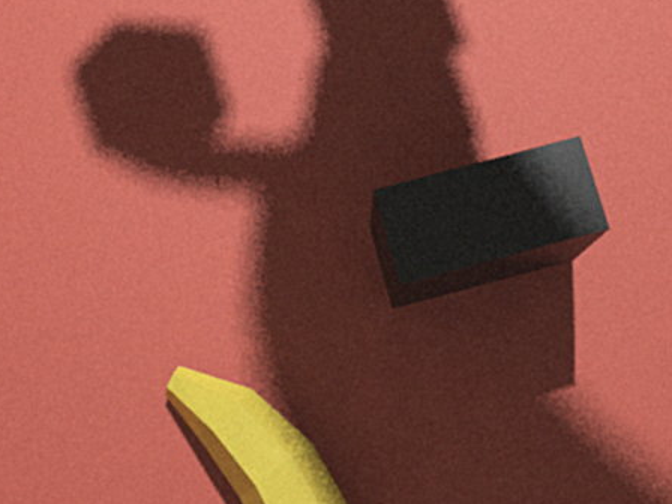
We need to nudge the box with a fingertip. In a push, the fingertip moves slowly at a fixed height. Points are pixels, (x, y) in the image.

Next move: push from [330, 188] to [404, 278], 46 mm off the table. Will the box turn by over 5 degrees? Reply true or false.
true

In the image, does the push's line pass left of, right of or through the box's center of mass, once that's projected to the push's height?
Left of it

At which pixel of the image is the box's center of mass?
[480, 227]

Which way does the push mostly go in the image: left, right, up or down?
down
